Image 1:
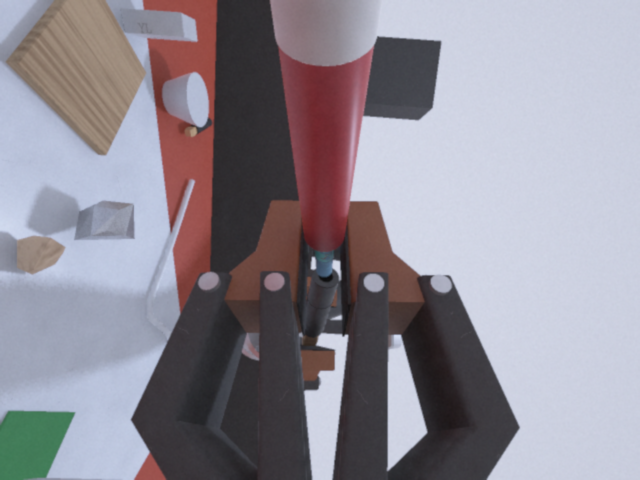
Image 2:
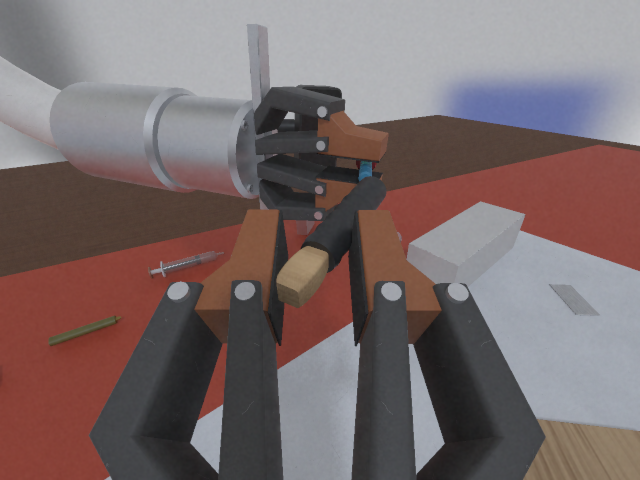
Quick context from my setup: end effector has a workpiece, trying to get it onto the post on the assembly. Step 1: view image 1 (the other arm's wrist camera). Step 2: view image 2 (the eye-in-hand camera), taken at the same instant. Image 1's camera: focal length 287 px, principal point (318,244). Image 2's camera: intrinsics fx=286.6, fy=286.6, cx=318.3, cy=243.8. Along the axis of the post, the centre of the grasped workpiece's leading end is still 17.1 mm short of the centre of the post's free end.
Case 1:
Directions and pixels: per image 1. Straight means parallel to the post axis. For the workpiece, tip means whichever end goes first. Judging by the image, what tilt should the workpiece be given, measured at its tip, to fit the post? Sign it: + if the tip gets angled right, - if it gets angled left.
-8°

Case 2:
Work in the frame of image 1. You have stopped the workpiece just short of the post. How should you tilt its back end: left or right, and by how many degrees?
Right, 8°

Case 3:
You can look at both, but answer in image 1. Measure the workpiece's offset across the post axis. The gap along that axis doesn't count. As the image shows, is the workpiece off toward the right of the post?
Yes

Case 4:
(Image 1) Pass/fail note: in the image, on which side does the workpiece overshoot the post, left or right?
Right

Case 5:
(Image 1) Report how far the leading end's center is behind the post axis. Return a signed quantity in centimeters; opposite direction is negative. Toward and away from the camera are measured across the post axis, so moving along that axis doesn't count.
0.3

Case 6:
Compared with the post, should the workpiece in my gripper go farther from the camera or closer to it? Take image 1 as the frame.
It should go closer to the camera.

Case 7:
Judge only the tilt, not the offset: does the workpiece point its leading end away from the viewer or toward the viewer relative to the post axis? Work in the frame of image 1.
Away

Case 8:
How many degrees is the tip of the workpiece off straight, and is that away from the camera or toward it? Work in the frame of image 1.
19°, away from the camera
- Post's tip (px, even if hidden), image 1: (324,269)
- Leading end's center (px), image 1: (325,276)
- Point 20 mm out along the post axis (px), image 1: (323,284)
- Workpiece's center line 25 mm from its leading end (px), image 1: (317,306)
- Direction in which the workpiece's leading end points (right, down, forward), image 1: [0.14, -0.68, -0.72]
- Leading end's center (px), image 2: (372,189)
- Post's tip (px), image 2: (365,178)
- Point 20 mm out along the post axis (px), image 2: (364,193)
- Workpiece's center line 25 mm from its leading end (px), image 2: (347,220)
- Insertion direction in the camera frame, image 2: [0.16, -0.50, 0.85]
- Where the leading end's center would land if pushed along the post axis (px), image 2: (372,177)
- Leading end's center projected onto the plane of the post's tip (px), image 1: (326,262)
